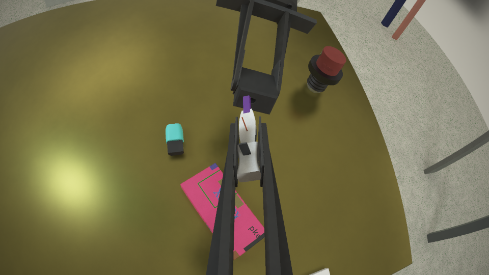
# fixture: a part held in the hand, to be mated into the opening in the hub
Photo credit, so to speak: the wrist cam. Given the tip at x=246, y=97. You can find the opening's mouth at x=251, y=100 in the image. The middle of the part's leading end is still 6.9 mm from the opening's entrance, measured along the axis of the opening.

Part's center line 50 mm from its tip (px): x=248, y=162
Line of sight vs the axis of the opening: 36 degrees
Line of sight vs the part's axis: 37 degrees
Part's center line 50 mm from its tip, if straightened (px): x=246, y=160
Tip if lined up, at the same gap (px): x=252, y=106
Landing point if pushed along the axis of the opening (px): x=246, y=91
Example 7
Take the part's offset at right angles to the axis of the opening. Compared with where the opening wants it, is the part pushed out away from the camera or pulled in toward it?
Pulled in
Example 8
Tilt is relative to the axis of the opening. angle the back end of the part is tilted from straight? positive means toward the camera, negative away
-2°
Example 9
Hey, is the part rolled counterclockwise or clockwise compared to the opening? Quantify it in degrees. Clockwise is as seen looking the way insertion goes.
Can't tell exactly from this view: probably between 7 degrees counterclockwise and 50 degrees counterclockwise. A closer look or another angle would help.
